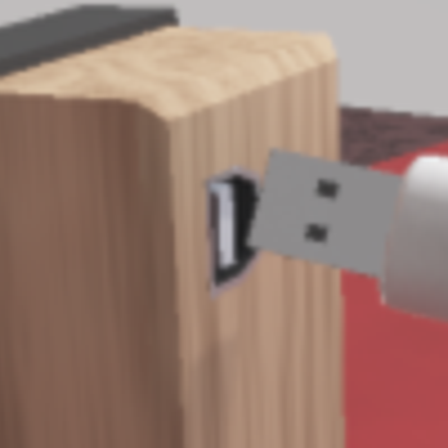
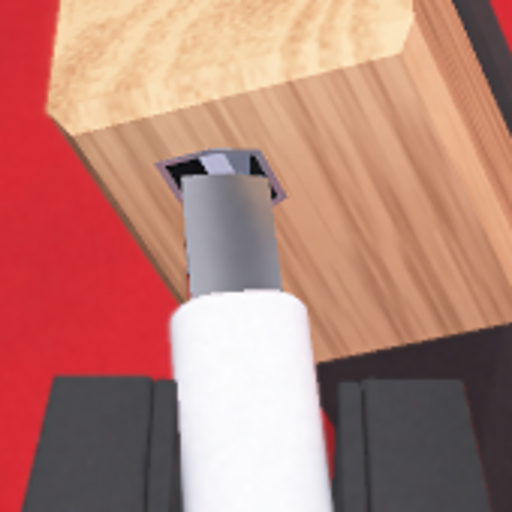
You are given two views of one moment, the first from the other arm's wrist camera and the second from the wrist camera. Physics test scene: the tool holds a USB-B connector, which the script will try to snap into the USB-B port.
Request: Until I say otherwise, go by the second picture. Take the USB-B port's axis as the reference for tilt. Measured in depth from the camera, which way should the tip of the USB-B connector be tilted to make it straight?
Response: Away from the camera

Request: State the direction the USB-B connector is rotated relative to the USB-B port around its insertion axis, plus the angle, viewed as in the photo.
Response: clockwise, 21°

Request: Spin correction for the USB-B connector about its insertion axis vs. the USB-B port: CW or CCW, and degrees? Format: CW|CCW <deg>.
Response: CCW 21

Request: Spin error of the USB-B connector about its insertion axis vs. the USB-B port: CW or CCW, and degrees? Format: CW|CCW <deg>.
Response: CW 21

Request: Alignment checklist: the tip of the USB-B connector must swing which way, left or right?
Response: right

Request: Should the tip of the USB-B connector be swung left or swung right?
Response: It should be swung right.

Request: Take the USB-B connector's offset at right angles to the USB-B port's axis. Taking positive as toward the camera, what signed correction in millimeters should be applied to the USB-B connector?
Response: -2 mm

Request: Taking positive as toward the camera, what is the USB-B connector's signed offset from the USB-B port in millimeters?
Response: +2 mm

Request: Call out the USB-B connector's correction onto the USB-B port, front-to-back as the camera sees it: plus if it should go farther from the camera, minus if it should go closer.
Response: +2 mm
